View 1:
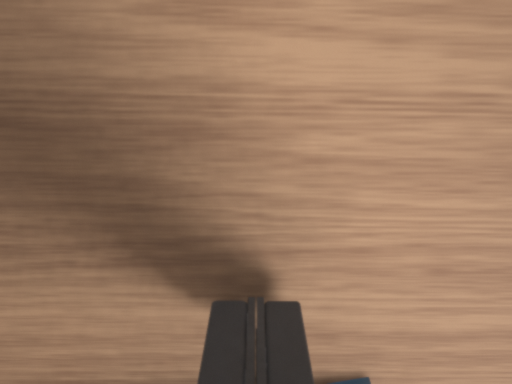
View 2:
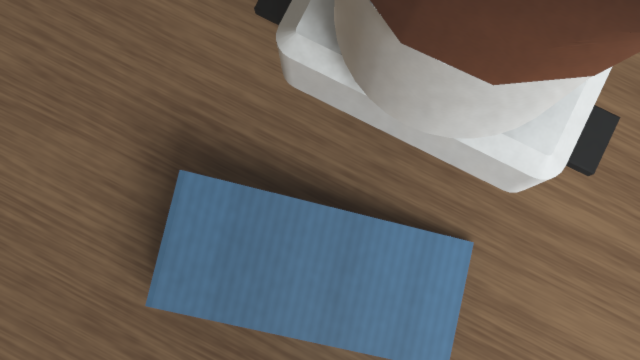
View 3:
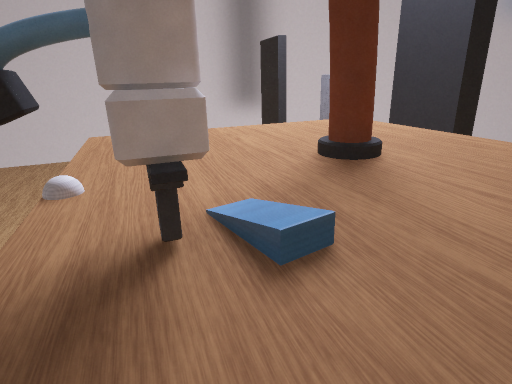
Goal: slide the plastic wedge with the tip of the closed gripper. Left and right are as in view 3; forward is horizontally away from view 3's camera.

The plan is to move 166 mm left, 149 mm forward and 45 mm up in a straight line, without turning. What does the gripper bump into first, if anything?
Nothing
